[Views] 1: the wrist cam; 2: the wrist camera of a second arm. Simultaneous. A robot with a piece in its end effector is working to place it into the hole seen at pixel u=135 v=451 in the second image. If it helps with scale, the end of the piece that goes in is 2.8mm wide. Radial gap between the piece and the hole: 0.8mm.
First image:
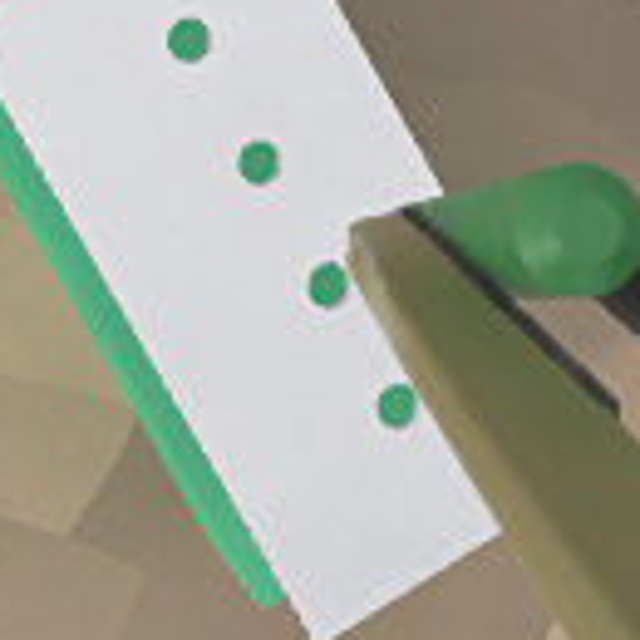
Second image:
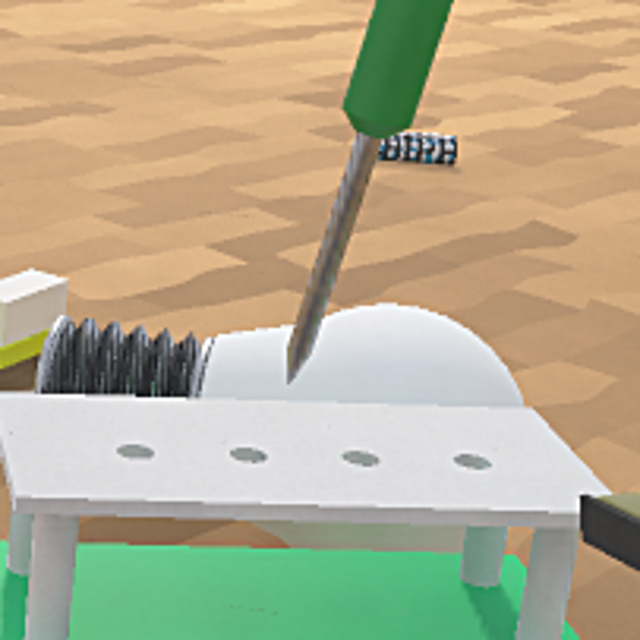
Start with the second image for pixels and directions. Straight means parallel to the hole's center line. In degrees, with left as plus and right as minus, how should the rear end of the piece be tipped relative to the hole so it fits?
+10°

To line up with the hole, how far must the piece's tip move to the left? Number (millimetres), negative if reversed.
+16.2

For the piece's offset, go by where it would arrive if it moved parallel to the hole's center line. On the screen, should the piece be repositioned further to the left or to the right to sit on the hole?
It should be repositioned further to the left.

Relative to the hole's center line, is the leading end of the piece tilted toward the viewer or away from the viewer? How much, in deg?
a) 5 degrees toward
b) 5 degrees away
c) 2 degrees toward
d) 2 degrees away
c

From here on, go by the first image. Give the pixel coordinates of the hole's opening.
(399, 406)

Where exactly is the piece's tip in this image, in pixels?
(352, 262)

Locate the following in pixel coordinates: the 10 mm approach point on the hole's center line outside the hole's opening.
(428, 428)

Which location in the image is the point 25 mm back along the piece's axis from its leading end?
(402, 255)

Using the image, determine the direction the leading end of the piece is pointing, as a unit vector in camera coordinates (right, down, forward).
[-0.06, 0.15, 0.99]

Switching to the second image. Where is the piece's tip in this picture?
(288, 384)

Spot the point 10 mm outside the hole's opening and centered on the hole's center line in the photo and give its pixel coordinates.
(144, 370)

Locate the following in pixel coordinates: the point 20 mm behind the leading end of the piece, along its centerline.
(342, 218)

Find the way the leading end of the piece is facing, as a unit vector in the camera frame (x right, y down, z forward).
[-0.24, 0.92, 0.32]

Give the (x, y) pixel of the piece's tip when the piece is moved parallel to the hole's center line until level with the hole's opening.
(278, 460)

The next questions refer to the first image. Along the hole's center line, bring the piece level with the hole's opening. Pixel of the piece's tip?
(327, 248)
